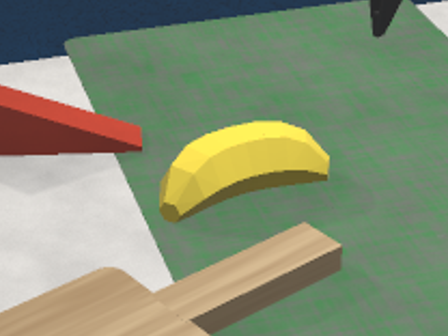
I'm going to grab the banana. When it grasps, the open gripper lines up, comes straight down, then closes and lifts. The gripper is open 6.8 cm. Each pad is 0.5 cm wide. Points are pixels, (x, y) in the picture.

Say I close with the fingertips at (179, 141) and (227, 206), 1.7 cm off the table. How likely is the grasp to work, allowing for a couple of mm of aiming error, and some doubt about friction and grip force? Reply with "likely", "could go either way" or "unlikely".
could go either way
